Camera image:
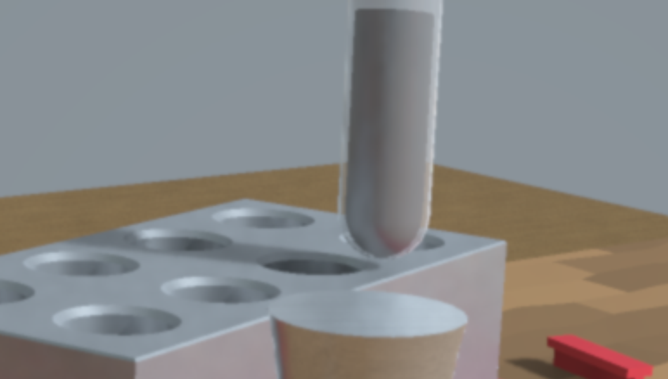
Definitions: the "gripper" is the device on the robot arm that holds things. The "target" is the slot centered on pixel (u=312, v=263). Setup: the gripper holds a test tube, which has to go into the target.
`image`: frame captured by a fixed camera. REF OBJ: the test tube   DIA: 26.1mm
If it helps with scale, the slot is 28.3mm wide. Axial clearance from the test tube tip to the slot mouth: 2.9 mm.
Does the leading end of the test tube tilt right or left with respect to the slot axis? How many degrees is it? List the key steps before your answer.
Leading end at [381, 258]
50 mm back along its center line: [390, 83]
If it were straight, that would be at [390, 83]
The difference has a component of 0.0 px left
At about 3.57 px/mm, that's 0.0 / 3.57 = 0.0 mm
Its upper end leans asin(0.0 / 50) = 0° that way
Answer: 0°
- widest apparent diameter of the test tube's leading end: 18 px
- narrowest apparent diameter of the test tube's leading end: 4 px
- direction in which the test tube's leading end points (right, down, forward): [-0.06, 0.96, 0.28]
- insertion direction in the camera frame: [-0.06, 0.96, 0.28]
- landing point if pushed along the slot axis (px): [380, 268]
